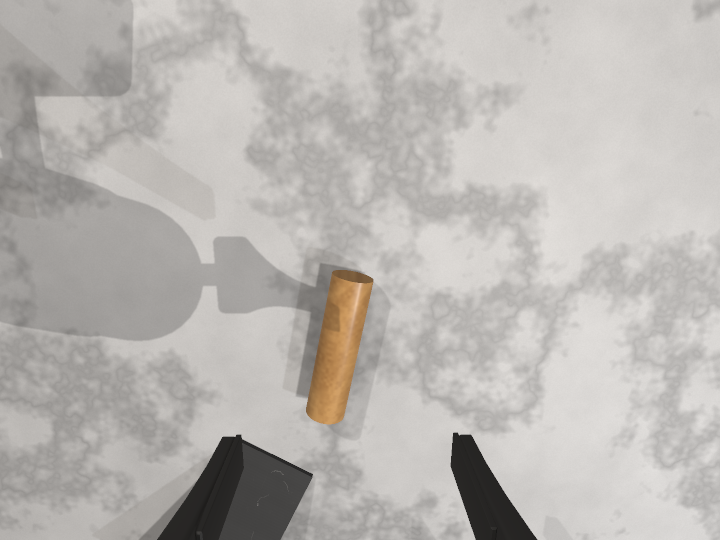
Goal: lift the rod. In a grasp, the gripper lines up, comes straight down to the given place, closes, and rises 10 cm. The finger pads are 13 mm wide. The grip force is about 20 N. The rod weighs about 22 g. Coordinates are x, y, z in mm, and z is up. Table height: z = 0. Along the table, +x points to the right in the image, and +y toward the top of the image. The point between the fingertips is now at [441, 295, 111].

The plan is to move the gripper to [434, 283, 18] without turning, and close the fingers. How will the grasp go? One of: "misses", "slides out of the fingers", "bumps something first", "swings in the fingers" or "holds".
slides out of the fingers

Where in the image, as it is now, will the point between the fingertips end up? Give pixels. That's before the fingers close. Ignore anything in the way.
[336, 356]

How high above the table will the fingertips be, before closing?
18 mm

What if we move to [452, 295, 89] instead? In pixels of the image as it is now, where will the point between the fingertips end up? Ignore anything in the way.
[375, 411]

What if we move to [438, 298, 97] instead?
[339, 417]

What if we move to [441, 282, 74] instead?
[348, 418]

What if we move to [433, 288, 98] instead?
[325, 441]

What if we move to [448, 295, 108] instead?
[368, 444]

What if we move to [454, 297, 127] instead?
[390, 479]

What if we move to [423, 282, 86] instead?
[304, 437]
